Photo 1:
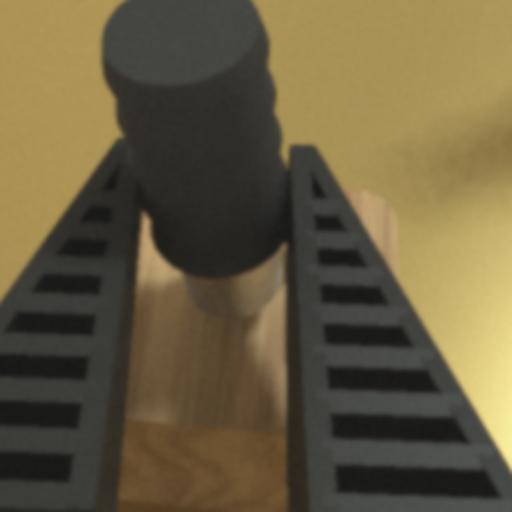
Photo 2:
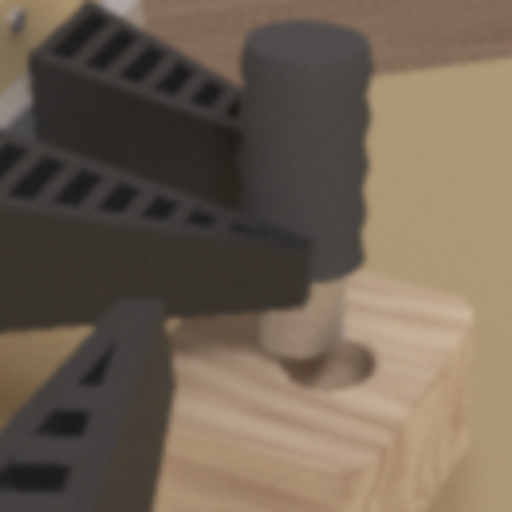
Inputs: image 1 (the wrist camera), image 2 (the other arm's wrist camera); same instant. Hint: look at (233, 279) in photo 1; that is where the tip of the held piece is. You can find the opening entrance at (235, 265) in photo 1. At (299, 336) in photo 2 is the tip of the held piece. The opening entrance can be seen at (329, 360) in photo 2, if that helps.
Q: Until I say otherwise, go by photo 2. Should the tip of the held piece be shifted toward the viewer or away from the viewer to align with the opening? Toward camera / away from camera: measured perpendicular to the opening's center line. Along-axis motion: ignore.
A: toward
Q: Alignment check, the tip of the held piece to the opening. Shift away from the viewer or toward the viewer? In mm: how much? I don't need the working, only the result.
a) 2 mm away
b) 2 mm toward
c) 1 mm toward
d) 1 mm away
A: b
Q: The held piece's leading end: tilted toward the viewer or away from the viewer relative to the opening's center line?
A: toward
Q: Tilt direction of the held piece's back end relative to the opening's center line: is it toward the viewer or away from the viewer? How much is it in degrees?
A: 6 degrees away
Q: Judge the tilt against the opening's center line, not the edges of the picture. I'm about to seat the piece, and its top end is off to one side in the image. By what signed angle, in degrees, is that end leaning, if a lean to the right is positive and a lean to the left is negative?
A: 2°
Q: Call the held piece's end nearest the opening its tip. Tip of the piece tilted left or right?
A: Left
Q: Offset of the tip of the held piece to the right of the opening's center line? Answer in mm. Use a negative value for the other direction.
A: -5
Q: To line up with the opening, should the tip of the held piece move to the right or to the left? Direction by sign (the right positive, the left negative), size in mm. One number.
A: 5
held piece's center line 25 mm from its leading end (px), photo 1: (211, 176)
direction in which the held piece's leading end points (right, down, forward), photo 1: [0.13, 0.70, 0.70]
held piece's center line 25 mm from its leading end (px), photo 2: (303, 202)
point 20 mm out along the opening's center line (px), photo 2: (328, 261)
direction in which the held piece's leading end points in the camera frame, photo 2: [-0.08, 0.90, 0.43]
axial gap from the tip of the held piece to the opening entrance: 4 mm
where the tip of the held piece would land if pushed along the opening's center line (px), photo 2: (300, 353)
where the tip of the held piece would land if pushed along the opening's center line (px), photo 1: (234, 292)
